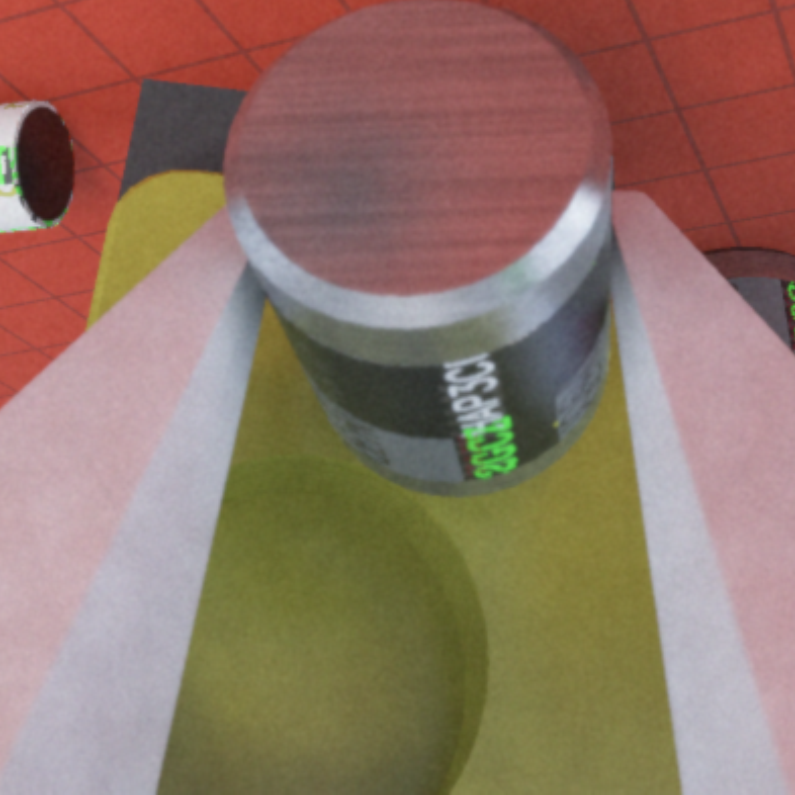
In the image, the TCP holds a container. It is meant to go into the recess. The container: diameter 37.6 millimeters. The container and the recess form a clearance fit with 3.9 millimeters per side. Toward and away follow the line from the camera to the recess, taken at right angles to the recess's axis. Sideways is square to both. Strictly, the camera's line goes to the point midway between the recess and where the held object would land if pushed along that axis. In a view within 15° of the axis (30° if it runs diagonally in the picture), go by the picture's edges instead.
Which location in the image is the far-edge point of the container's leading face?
[506, 243]

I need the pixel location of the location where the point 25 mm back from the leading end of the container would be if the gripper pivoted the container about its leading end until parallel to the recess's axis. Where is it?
[505, 263]

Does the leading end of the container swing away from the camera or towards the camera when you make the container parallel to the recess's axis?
towards

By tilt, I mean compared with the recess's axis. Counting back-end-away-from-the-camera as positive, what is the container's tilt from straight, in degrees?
-7 degrees

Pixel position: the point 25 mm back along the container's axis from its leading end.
[443, 265]

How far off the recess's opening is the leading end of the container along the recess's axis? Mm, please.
Can't tell exactly from nearly end-on: about 1 to 18 mm. A side view would help.

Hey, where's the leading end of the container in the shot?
[463, 354]

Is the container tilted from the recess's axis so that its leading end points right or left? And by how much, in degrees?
15 degrees right

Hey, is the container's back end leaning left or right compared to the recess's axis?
left

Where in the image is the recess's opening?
[293, 652]

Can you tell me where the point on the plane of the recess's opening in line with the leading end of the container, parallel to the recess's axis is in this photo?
[454, 373]

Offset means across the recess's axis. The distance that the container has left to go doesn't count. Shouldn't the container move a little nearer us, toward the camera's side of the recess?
Yes

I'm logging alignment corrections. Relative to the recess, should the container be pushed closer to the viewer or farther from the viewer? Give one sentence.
It should be pushed closer to the viewer.
